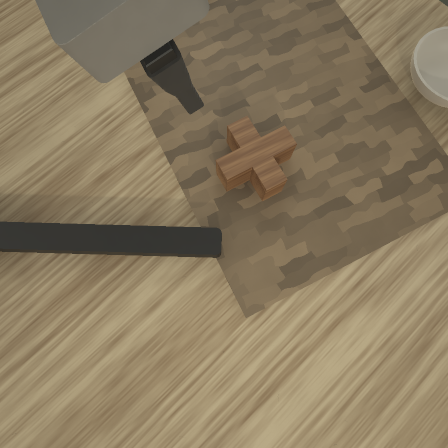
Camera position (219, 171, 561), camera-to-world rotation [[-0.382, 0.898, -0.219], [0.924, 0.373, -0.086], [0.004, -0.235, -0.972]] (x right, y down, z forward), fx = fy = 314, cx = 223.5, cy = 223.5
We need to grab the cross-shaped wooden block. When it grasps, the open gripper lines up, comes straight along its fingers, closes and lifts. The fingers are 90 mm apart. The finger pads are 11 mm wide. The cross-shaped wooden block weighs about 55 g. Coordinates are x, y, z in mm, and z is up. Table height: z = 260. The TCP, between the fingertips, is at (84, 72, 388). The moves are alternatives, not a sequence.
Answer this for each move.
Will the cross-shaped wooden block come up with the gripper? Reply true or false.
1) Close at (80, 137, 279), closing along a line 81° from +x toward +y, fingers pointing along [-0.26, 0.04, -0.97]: false
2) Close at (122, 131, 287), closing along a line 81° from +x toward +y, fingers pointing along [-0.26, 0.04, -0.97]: false
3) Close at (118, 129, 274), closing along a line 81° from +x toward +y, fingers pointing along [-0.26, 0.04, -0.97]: false
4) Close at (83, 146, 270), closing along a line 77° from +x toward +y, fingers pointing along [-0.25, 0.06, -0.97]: true
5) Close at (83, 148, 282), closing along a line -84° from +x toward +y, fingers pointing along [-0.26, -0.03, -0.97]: true
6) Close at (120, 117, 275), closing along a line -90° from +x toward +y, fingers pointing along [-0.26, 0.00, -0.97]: false
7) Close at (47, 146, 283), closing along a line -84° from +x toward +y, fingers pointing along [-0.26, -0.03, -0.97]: false
